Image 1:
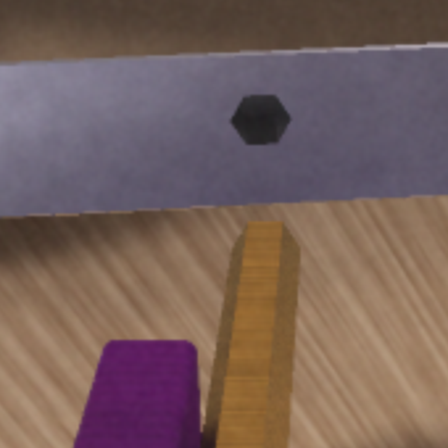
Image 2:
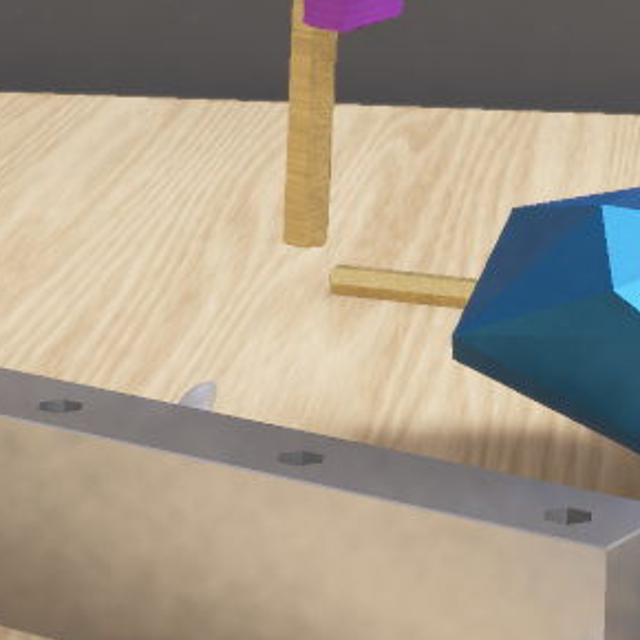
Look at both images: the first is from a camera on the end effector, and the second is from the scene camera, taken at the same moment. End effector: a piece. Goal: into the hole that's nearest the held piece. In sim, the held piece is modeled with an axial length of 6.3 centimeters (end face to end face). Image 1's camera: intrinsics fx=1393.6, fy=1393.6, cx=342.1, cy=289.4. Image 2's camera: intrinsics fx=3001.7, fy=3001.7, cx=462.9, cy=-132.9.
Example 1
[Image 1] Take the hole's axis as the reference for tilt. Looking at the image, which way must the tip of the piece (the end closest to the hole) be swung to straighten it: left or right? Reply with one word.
left

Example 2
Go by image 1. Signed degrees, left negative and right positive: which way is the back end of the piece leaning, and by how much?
-4°

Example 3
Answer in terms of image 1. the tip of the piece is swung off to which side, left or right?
right

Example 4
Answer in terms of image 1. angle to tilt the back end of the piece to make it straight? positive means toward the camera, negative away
-3°

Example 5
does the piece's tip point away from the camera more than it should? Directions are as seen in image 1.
yes

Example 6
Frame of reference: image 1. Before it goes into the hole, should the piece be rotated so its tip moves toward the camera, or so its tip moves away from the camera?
It should be rotated so its tip moves toward the camera.
